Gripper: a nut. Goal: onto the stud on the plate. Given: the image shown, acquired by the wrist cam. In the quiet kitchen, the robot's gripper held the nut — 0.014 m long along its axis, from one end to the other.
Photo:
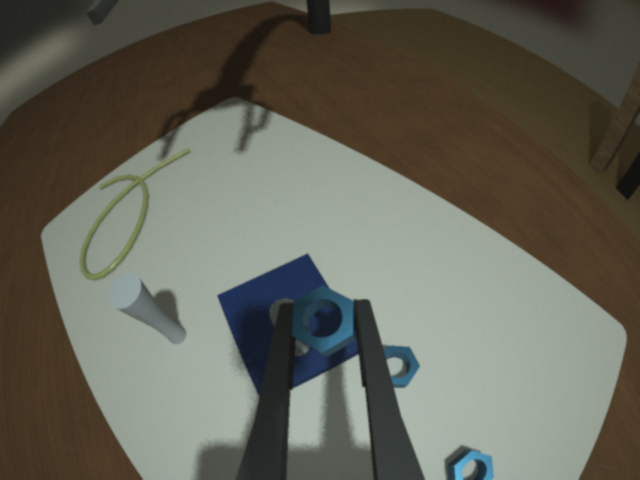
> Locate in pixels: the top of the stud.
[284, 311]

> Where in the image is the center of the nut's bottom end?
[327, 325]

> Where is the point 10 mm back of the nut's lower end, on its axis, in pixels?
[323, 320]

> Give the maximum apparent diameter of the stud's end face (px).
29 px

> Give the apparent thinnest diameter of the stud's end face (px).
26 px

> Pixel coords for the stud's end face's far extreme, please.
[281, 299]

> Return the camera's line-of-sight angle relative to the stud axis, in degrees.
24.7 degrees

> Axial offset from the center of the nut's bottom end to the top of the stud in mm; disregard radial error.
6.3 mm

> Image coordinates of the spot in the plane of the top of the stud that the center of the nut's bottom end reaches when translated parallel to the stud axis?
[327, 329]

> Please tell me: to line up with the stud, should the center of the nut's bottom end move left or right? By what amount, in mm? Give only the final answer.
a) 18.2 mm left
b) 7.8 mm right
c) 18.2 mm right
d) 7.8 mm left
a

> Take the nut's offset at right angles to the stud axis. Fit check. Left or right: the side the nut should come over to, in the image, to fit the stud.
Left

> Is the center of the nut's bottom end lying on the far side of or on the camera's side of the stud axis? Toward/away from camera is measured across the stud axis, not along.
camera's side

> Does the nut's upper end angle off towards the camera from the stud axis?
yes

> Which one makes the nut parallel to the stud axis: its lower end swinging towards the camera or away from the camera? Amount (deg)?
towards, 5.3 degrees

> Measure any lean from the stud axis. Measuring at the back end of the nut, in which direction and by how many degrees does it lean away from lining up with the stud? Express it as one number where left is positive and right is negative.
+8.9°

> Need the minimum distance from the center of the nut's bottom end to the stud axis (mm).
23.4 mm
